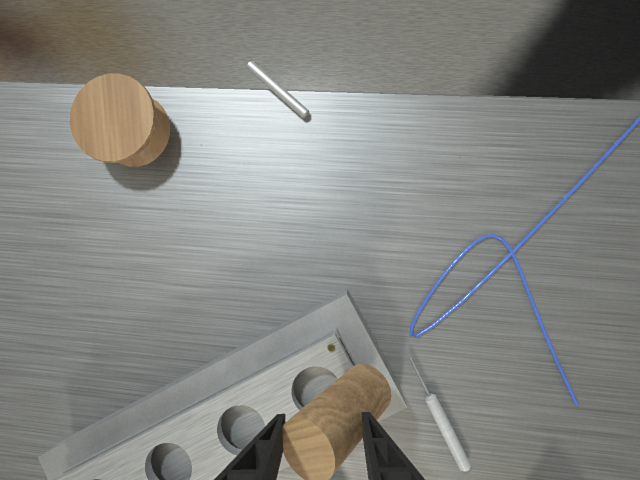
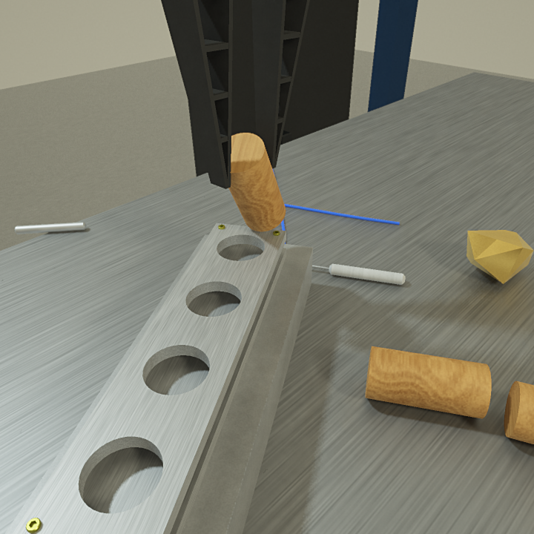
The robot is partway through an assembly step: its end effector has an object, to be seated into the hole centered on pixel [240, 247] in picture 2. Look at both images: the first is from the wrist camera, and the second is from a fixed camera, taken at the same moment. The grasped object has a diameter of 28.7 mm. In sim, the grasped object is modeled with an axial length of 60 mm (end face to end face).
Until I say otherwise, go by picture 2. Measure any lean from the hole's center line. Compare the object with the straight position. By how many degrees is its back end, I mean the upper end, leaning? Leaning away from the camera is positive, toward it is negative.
-25.5°

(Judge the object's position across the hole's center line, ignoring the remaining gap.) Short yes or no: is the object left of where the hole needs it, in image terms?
No

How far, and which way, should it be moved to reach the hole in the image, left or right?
16 mm left

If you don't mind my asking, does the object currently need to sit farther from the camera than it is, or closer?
closer

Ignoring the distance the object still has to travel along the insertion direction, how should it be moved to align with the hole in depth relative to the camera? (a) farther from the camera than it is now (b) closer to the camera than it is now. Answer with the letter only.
b

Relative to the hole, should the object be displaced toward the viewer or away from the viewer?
Toward the viewer

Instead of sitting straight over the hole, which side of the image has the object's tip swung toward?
Right
